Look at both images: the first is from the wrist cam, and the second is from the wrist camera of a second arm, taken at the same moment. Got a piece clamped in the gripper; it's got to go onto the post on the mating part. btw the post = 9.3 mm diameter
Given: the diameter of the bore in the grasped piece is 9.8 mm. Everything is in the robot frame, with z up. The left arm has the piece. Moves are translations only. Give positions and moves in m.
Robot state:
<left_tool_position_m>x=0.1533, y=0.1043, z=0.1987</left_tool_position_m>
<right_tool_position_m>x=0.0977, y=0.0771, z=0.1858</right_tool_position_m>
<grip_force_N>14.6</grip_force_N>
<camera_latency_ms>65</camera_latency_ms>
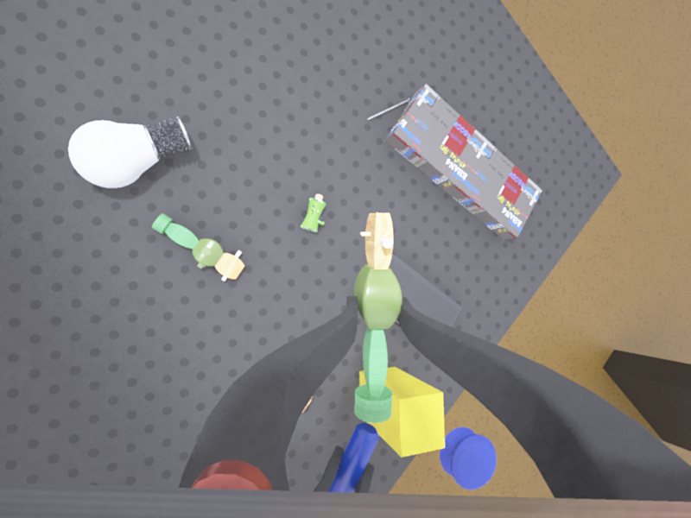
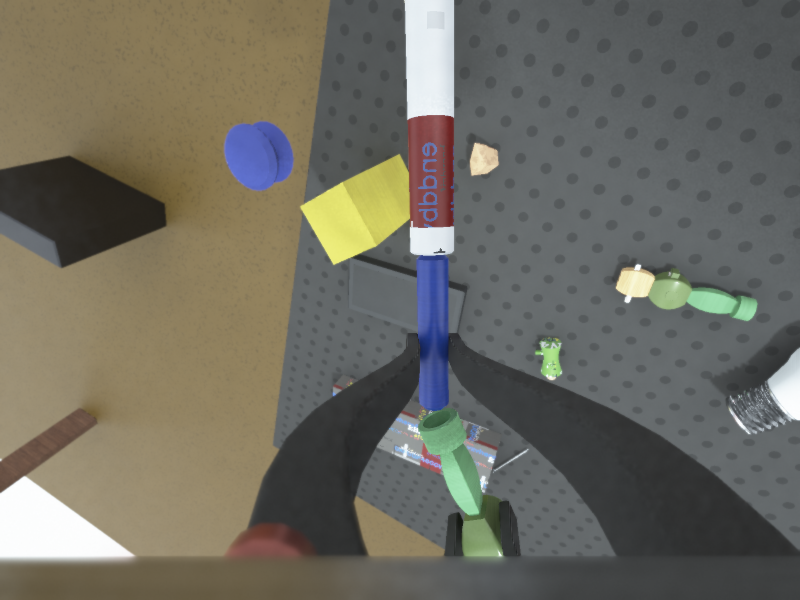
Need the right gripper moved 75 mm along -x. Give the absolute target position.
x=0.0227, y=0.0771, z=0.1858
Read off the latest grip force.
14.6 N
